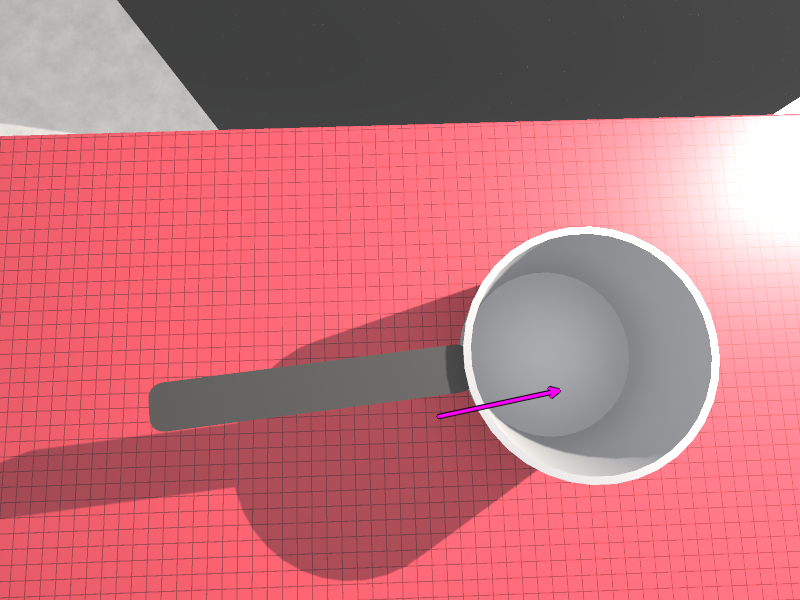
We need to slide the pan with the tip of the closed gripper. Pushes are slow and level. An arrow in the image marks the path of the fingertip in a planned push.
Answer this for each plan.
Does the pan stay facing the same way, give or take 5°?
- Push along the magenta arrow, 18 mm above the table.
No.
